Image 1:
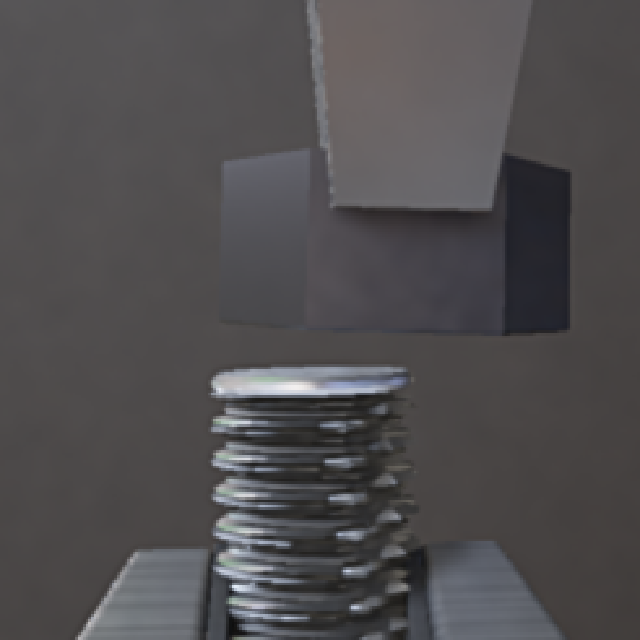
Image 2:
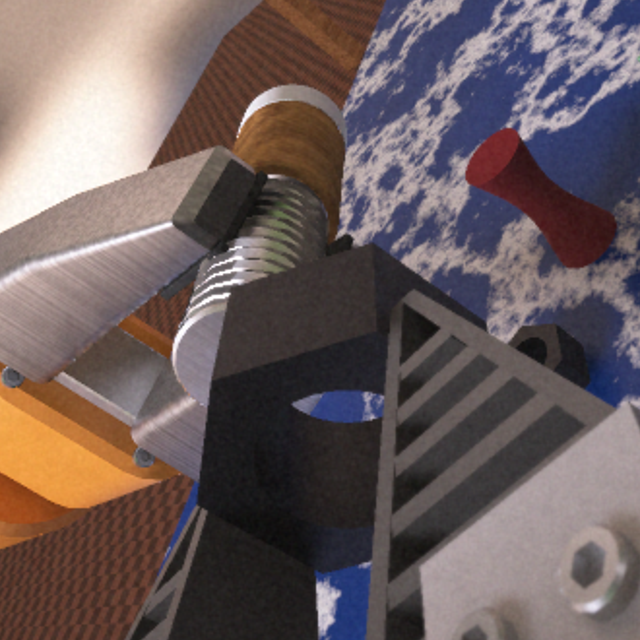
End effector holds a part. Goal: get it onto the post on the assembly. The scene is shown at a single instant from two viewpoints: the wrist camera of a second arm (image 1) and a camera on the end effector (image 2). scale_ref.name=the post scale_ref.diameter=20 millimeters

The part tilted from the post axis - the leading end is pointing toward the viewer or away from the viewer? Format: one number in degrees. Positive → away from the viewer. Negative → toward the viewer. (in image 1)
+1
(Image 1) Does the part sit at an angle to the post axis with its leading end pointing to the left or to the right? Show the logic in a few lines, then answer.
Leading end at [393, 327]
10 mm back along its center line: [395, 232]
If it were straight, that would be at [390, 232]
The difference has a component of 4.8 px to the right
At about 9.45 px/mm, that's 4.8 / 9.45 = 0.5 mm
Its rear end leans asin(0.5 / 10) = 3° that way, so its leading end points to the left
Final answer: left
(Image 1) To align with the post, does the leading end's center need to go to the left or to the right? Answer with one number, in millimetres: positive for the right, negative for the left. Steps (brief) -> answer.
Leading end at [393, 327], post at [312, 371]
Gap along the axis ≈ 3.8 mm
Pushed straight on, it lands at [394, 363]
Its miss has a component of 82.2 px to the right
Scale that way ≈ 9.97 px/mm
Offset = 82.2 / 9.97 = 8.2 mm
Final answer: -8.2
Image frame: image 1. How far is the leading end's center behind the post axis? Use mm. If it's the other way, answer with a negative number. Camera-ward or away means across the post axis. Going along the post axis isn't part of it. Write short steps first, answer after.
Image 1: leading end at [393, 327], post at [312, 371]
Image 2: leading end at [347, 361], post at [242, 365]
Let g be the gap along the axis, d the offset away from image 1's camera, and s the offset to the right in image 1
s ≈ 8.2 mm
In image 1 it looks 4.4 mm out along the axis: 1.0 g + 0.05 d = 4.4
In image 2 it looks -3.1 mm out along the axis: 0.63 g - 0.69 d + 0.37 s = -3.1
Solving: g = 3.8 mm, d = 12.3 mm
Final answer: +12.3
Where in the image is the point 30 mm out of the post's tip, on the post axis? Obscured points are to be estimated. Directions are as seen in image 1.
[305, 62]
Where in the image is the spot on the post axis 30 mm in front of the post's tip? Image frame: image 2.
[200, 548]
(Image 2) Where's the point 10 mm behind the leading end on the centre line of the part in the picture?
[347, 417]
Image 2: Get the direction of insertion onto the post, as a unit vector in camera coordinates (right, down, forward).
[0.03, -0.41, 0.91]
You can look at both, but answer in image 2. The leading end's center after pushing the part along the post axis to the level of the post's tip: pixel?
[348, 343]
